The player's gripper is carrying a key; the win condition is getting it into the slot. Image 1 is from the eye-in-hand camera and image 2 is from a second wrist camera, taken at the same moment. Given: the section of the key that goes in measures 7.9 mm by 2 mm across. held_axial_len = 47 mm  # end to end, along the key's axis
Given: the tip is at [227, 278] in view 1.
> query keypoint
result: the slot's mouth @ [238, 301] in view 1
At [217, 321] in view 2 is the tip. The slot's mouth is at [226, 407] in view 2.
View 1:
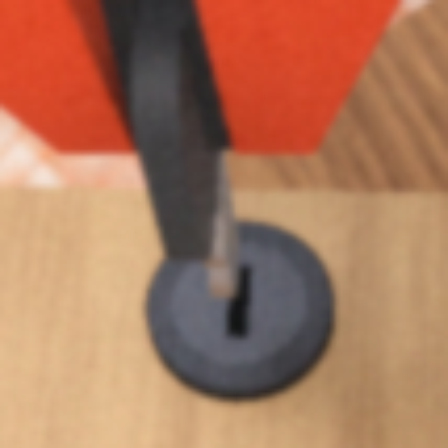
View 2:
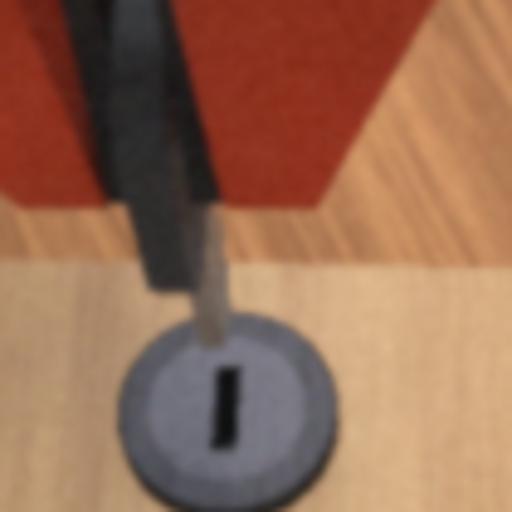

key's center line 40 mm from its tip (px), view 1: [178, 23]
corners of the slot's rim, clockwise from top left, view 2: [216, 365], [242, 365], [237, 450], [210, 450]
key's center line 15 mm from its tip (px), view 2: [200, 227]
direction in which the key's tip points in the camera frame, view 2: [-0.01, 0.46, 0.89]
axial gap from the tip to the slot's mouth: 10.8 mm
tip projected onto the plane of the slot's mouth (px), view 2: [228, 379]
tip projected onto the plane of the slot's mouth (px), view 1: [237, 326]

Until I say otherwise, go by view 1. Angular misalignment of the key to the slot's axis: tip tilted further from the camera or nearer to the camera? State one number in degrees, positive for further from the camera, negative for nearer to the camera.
0

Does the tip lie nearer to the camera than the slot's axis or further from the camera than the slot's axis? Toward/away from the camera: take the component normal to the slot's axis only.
nearer

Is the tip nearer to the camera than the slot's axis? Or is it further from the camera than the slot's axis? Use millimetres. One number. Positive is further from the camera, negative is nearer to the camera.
-2.7
